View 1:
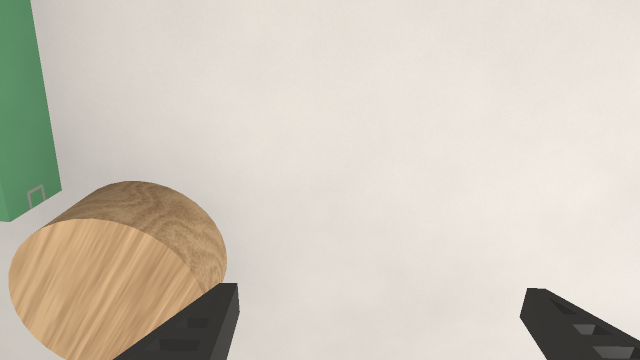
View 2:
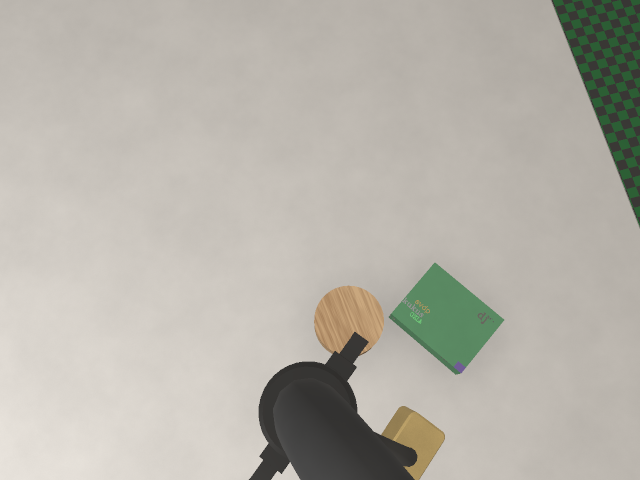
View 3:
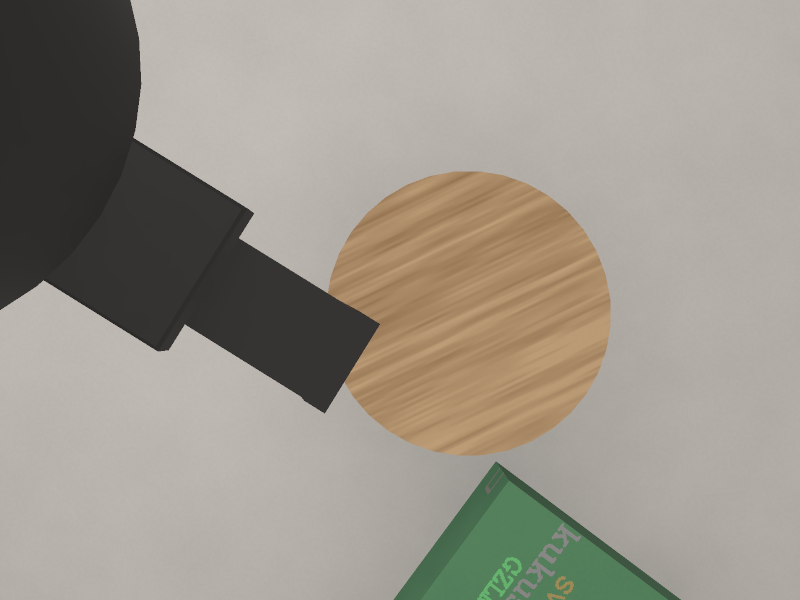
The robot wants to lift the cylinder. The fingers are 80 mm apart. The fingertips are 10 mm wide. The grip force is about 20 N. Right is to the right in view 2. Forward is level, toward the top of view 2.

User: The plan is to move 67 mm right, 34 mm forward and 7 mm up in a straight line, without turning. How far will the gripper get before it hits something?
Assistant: All the way
